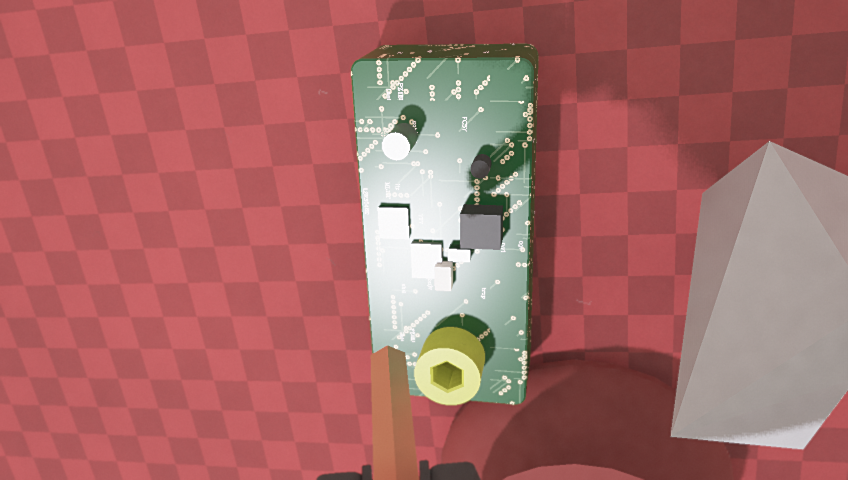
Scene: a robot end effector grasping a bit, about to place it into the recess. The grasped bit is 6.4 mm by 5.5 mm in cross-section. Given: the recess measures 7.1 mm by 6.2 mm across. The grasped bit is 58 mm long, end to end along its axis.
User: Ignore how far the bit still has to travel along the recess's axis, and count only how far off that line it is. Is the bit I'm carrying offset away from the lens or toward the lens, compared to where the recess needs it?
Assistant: It's offset toward the lens.
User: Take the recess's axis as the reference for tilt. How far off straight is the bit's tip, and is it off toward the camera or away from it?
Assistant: 5°, away from the camera
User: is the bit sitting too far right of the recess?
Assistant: no
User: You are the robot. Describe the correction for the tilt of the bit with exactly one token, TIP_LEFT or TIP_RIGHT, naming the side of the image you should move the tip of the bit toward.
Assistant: TIP_RIGHT
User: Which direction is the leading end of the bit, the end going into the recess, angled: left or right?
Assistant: left
